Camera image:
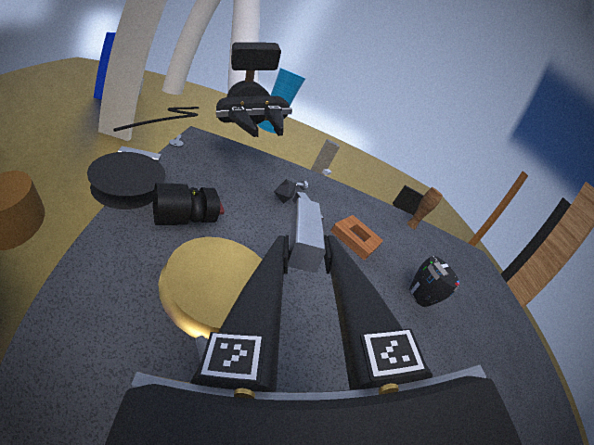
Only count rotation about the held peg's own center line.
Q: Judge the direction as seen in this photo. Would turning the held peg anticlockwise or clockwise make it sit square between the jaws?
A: anticlockwise
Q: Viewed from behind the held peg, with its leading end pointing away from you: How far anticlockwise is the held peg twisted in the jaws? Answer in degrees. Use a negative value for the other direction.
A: -17
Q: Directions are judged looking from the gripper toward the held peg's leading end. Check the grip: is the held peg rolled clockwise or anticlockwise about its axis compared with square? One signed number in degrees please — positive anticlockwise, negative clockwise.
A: -17
